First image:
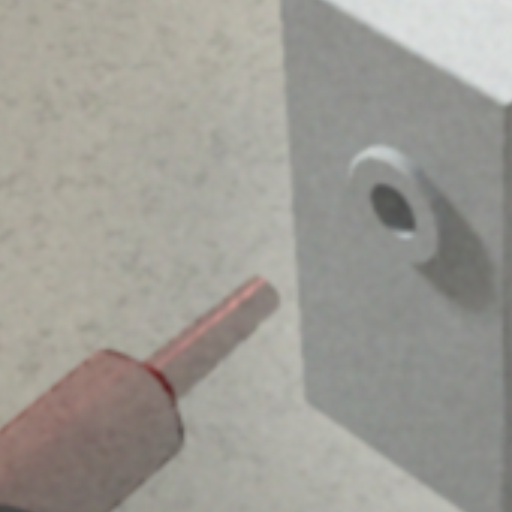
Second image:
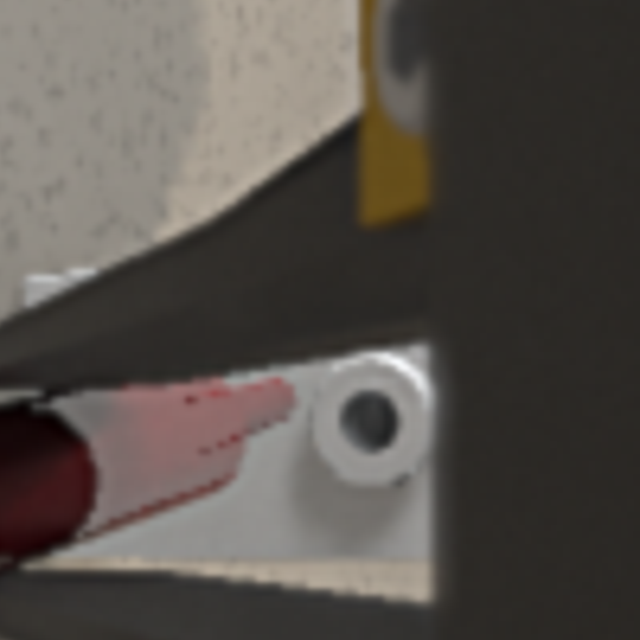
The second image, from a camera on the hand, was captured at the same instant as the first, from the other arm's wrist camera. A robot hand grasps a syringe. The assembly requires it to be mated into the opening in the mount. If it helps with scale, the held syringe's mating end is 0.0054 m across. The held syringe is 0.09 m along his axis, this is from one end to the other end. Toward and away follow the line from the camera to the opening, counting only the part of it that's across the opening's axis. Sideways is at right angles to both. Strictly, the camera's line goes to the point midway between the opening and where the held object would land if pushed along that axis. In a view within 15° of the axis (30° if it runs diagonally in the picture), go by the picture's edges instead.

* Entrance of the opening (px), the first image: (393, 210)
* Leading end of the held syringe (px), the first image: (265, 292)
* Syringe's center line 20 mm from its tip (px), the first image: (134, 404)
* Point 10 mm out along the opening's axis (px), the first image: (327, 257)
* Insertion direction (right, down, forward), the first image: [0.66, -0.46, 0.60]
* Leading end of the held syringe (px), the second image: (277, 400)
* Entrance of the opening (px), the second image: (369, 421)
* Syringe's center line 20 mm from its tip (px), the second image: (182, 429)
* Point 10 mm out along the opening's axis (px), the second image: (329, 426)
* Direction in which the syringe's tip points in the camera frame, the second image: [0.56, -0.19, 0.81]
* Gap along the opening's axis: 1.6 cm
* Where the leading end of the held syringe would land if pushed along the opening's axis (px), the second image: (345, 394)
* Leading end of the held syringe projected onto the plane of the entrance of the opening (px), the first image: (373, 215)

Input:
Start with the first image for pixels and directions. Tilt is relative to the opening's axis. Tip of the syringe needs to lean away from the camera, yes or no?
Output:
No

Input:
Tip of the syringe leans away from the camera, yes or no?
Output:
Yes

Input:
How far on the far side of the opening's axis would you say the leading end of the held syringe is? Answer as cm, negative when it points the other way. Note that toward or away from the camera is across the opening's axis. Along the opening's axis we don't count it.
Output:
0.4

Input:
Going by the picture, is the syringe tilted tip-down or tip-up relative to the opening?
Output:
tip-up
